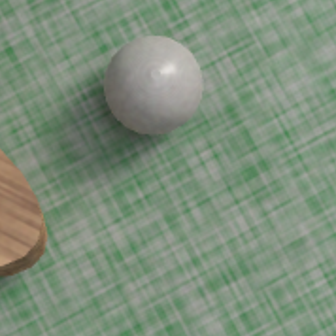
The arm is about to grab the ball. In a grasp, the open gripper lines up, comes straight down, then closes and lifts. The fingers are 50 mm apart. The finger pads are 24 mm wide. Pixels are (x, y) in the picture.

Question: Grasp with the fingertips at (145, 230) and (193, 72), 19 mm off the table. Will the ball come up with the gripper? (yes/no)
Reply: no
